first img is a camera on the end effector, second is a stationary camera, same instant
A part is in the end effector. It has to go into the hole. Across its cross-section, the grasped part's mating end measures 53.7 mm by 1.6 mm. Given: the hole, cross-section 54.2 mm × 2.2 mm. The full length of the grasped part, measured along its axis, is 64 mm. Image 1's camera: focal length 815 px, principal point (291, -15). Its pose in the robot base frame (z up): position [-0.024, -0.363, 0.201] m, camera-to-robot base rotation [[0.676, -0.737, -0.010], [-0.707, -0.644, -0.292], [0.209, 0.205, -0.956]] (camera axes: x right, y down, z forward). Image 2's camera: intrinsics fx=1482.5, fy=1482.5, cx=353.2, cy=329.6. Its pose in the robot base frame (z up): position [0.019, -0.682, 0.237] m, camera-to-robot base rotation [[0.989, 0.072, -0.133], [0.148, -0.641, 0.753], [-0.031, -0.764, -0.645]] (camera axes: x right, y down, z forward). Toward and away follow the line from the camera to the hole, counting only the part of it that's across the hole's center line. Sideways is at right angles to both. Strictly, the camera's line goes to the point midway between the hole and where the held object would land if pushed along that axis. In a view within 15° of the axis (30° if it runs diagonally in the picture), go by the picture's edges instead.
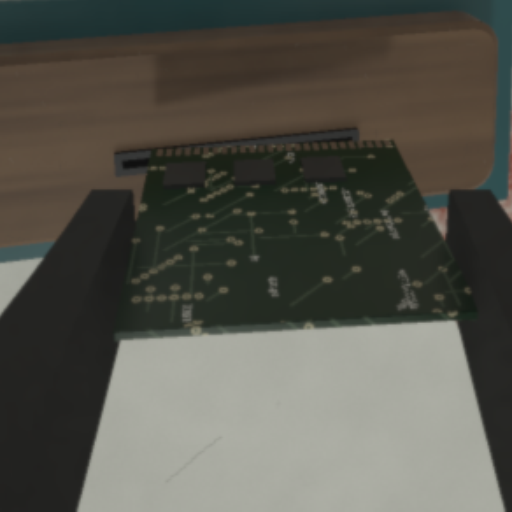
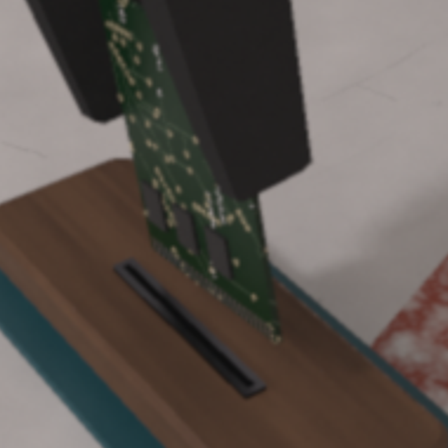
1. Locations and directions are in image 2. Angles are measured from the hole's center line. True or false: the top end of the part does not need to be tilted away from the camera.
True
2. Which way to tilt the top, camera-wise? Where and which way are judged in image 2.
Toward the camera.
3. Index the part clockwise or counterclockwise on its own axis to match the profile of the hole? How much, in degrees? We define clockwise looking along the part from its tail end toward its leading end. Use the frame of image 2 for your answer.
1 degree counterclockwise
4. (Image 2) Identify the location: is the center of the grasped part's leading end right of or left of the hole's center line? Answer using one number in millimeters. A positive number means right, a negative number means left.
7.1
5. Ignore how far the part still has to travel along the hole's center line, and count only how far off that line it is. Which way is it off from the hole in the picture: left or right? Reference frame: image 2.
Right
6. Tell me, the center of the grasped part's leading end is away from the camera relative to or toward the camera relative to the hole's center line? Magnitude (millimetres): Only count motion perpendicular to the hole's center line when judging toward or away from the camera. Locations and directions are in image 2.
3.2 mm toward
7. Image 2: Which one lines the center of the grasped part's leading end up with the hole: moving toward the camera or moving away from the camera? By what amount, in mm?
3.2 mm away
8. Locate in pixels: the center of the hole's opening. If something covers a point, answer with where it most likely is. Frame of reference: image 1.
(240, 152)
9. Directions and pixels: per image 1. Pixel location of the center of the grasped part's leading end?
(273, 147)
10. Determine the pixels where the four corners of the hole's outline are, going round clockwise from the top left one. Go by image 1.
(122, 160), (351, 136), (351, 145), (123, 169)
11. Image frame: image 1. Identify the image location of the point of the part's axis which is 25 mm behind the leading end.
(281, 199)
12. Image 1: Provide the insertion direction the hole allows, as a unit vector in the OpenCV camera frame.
[-0.21, -0.20, 0.96]
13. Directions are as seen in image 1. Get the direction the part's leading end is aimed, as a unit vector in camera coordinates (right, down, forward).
[-0.08, -0.21, 0.97]
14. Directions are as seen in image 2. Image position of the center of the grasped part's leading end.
(213, 293)
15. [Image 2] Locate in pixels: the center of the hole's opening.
(185, 322)
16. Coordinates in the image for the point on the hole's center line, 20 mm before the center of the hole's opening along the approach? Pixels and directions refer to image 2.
(175, 251)
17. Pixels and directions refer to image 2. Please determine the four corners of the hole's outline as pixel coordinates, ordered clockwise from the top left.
(122, 266), (130, 263), (255, 383), (246, 387)
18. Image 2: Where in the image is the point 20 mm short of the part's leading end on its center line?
(198, 214)
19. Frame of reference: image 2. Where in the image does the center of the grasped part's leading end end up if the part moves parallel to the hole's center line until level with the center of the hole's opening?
(217, 327)
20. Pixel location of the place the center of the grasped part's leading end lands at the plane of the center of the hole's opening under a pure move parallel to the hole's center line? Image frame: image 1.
(265, 130)
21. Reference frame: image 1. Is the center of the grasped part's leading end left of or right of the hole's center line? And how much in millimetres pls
7.3 mm right
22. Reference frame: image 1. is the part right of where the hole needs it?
yes
